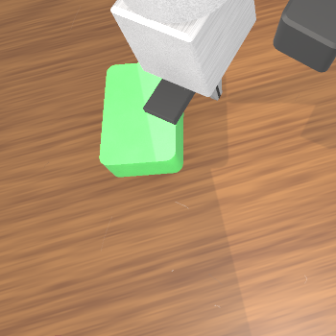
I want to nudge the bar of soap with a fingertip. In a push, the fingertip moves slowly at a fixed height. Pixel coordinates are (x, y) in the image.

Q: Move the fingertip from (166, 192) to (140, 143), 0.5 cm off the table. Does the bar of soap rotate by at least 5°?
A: Yes.
